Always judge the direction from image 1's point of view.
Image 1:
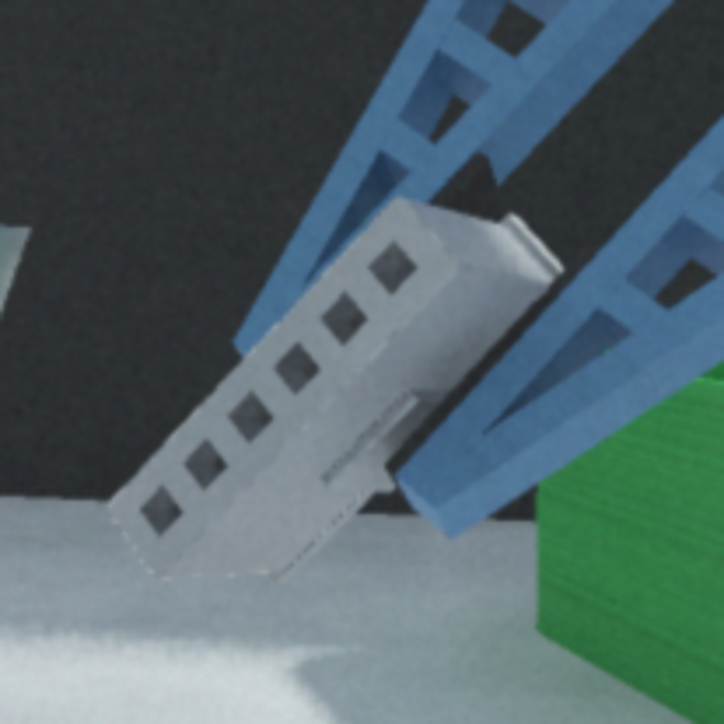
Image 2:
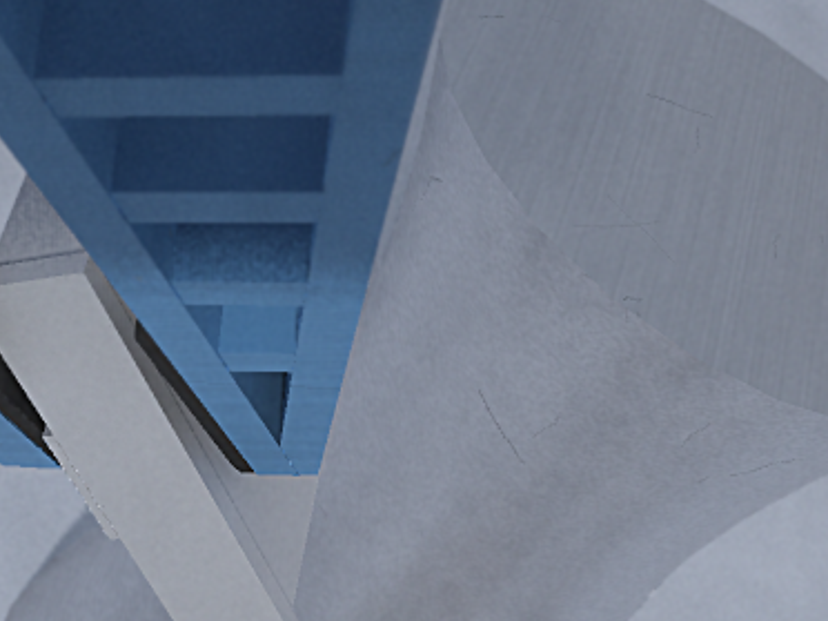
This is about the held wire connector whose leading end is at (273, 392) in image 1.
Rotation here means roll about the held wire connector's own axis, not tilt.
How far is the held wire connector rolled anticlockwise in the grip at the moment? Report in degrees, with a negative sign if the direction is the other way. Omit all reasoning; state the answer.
-12
